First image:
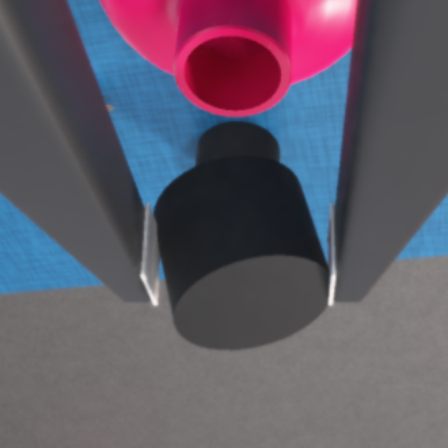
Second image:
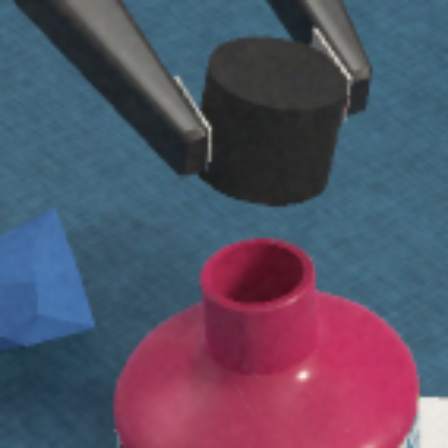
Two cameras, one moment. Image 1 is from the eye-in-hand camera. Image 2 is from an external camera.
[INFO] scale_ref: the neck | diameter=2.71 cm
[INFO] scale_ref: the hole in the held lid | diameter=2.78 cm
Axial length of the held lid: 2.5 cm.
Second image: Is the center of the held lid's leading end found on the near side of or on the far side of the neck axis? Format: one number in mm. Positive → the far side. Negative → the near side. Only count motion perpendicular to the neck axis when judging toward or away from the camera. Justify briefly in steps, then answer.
The second image: leading end at (260, 167), neck at (257, 273)
The first image: leading end at (228, 207), neck at (232, 74)
Let g be the gap along the axis, d the offset away from the second image's camera, and s the offset to the right in the second image
s ≈ 2.6 mm
In the second image it looks 23.5 mm out along the axis: 0.78 g + 0.63 d = 23.5
In the first image it looks 27.1 mm out along the axis: 0.66 g - 0.71 d + 0.24 s = 27.1
Solving: g = 34.4 mm, d = -5.3 mm
Answer: -5.3

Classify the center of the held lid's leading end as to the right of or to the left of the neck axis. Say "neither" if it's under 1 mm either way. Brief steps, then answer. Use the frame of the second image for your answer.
Leading end at (260, 167), neck at (257, 273)
Gap along the axis ≈ 34.5 mm
Pushed straight on, it lands at (269, 286)
Its miss has a component of 11.2 px right
Scale that way ≈ 4.26 px/mm
Offset = 11.2 / 4.26 = 2.6 mm
Answer: Right

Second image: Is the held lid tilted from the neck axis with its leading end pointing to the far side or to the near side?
Near side

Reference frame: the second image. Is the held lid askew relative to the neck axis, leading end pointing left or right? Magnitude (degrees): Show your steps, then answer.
Leading end at (260, 167)
20 mm back along its center line: (275, 92)
If it were straight, that would be at (254, 96)
The difference has a component of 20.9 px right
At about 4.48 px/mm, that's 20.9 / 4.48 = 4.7 mm
Its rear end leans asin(4.7 / 20) = 14° that way, so its leading end points left
Answer: Left, 14 deg
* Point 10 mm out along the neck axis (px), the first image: (230, 105)
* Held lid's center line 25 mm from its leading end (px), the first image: (254, 305)
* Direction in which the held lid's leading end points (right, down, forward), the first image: [-0.24, -0.79, 0.57]
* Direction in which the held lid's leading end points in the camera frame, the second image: [-0.21, 0.87, 0.44]
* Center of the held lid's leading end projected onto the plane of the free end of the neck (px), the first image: (235, 93)
